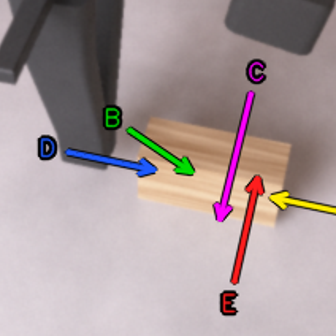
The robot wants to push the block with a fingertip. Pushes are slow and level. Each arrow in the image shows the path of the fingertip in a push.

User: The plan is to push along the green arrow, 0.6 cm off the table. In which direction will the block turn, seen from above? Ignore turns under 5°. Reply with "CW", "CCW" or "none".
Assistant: CCW
